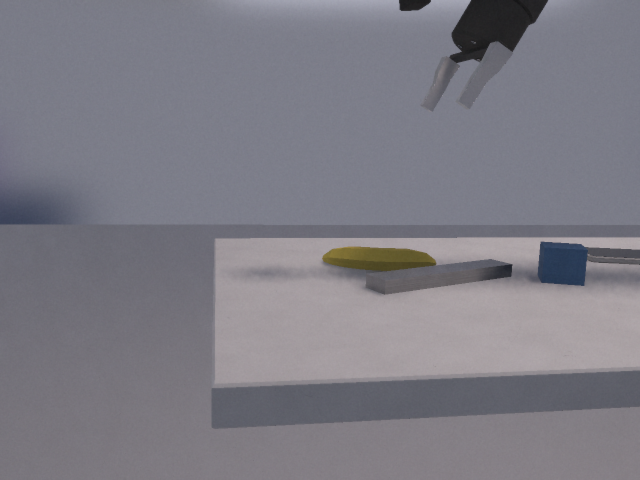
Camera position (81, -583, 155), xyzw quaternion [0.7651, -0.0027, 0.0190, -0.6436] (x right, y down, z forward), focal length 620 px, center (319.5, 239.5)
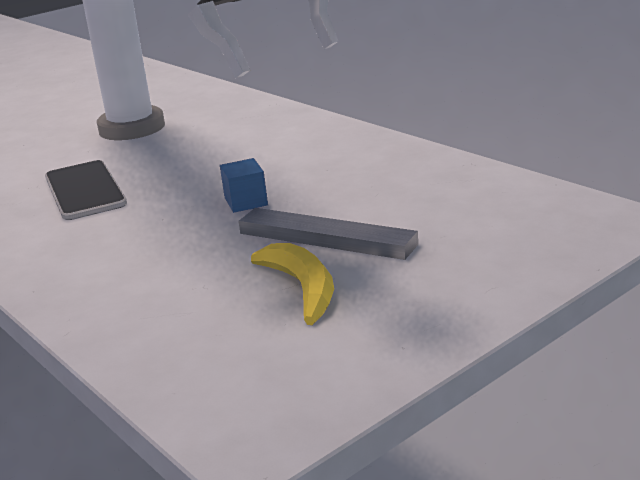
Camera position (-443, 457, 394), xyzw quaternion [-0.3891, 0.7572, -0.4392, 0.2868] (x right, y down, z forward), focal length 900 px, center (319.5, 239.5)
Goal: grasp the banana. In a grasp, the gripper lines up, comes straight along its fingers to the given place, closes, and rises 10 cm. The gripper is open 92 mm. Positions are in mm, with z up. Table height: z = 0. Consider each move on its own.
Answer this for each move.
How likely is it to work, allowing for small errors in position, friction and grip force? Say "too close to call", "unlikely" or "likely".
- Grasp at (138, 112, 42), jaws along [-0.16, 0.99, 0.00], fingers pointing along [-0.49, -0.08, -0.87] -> unlikely
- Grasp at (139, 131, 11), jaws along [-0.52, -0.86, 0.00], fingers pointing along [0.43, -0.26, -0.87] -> likely
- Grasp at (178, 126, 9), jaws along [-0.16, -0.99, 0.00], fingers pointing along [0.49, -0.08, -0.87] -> likely
